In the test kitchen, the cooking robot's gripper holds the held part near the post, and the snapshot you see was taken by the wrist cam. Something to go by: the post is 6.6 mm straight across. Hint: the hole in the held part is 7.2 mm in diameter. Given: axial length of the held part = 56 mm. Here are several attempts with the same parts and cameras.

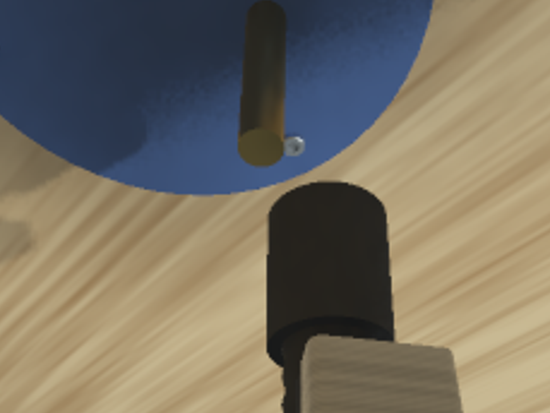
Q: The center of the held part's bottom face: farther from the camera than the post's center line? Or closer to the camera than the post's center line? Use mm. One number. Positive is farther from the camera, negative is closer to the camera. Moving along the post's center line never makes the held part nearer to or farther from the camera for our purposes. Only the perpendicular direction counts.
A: +1.9

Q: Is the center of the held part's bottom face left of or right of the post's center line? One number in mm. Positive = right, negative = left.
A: +9.2

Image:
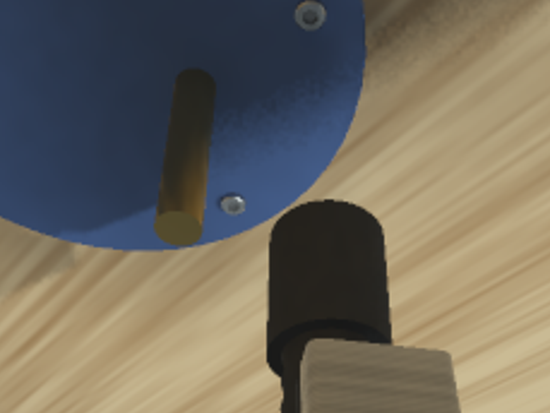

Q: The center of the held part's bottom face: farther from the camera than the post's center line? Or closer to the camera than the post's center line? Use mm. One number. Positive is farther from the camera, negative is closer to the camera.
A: +0.1

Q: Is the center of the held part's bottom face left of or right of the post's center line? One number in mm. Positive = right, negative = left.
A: +20.6

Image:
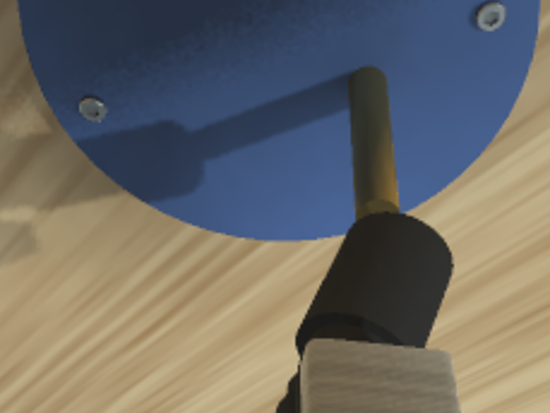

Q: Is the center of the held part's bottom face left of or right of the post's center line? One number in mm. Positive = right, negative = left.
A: +2.4

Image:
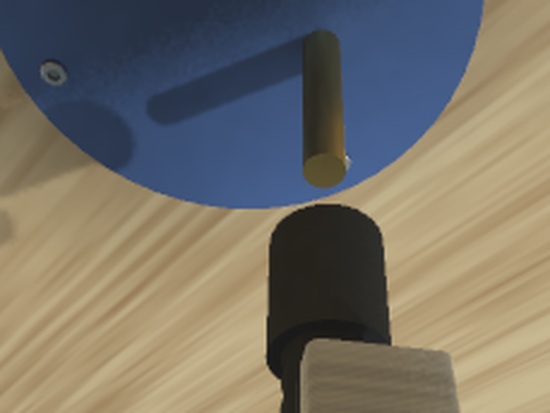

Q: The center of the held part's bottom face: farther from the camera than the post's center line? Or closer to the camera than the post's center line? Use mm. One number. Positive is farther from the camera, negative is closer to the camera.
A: 0.0

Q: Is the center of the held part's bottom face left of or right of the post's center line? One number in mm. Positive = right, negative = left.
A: 0.0

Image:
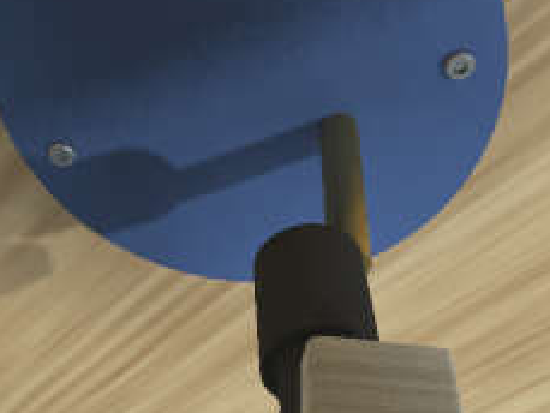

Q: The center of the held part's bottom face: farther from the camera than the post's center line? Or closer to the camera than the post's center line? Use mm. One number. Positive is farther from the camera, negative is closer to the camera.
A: -1.3

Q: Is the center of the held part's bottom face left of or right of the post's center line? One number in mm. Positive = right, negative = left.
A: -6.0

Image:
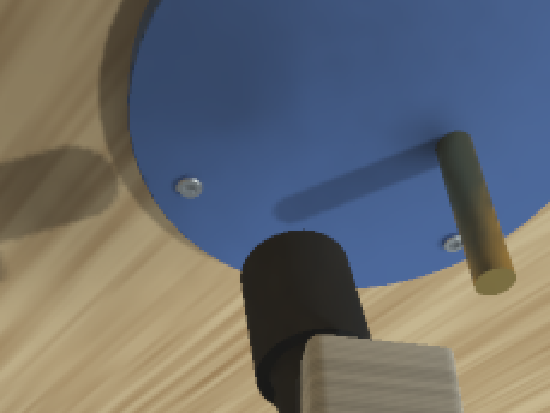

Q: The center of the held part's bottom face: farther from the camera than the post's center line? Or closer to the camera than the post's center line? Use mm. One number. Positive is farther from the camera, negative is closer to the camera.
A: -14.9

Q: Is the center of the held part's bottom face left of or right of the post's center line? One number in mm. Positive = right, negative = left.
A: -29.0

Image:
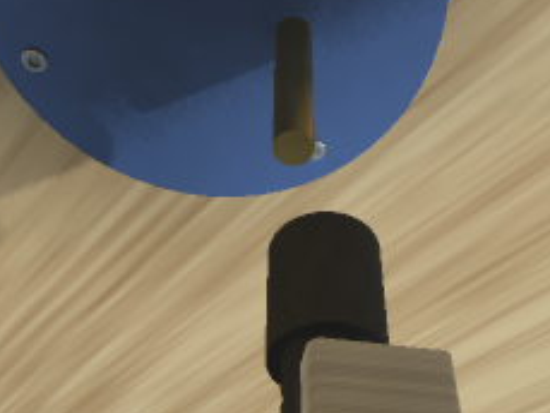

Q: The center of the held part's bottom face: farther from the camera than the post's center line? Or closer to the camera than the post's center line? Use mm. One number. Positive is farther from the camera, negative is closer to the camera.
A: +1.6

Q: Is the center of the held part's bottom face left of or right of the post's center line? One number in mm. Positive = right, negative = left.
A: +4.4

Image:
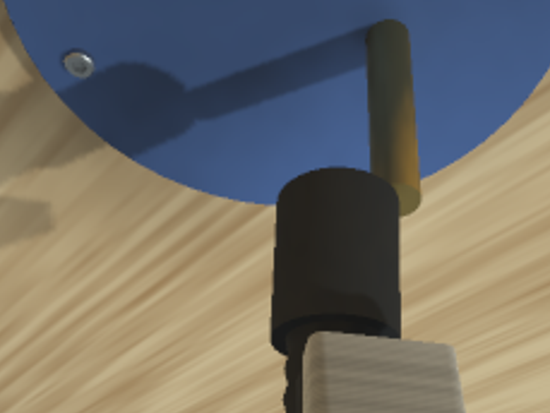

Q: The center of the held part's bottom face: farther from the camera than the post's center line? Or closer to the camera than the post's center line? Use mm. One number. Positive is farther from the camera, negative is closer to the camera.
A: -1.5

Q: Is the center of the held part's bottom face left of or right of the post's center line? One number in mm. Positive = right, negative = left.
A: -7.7
